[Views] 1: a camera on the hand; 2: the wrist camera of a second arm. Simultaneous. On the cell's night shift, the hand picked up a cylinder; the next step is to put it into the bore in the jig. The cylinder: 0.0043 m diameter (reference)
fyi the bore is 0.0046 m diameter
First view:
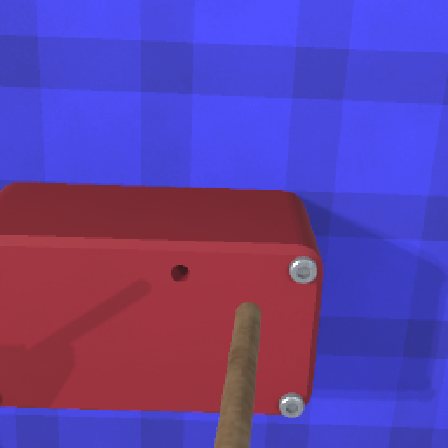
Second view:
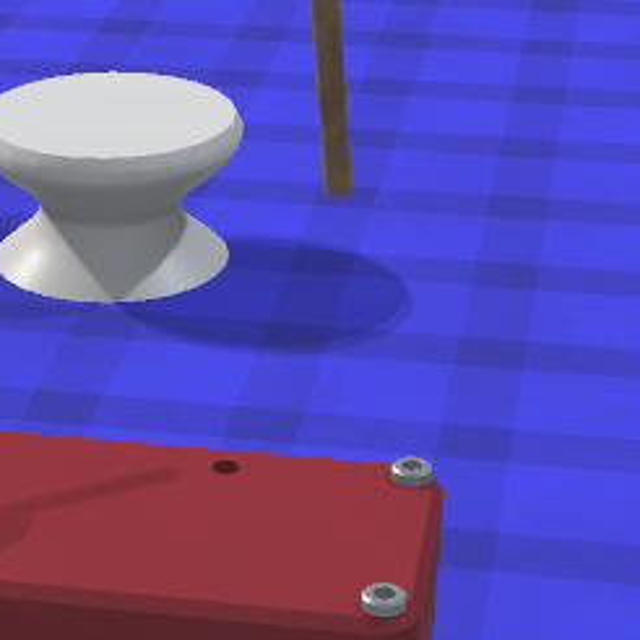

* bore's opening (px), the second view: (225, 467)
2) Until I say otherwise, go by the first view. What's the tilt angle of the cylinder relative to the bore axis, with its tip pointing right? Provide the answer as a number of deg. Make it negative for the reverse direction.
6.5
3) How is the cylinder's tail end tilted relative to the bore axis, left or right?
left
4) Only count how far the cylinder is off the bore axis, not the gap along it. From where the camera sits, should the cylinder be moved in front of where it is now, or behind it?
behind
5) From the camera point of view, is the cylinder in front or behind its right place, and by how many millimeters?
In front, 16.7 mm
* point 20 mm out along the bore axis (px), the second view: (227, 352)
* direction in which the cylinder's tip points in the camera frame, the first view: [0.11, -0.31, 0.95]
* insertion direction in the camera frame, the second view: [0.02, 0.81, 0.58]
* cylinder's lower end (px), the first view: (248, 313)
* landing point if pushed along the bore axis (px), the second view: (327, 427)
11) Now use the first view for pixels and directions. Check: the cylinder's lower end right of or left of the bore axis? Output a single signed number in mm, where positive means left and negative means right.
-13.9
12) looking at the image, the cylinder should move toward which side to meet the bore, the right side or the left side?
the left side
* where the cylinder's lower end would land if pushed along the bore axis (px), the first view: (241, 212)
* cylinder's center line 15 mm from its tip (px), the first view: (241, 373)
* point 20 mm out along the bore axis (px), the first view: (173, 322)
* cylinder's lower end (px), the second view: (338, 190)
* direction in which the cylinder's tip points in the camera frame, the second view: [0.13, 0.82, 0.56]
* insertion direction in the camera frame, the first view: [0.00, -0.31, 0.95]
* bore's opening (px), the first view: (180, 273)
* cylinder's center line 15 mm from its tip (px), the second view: (331, 94)
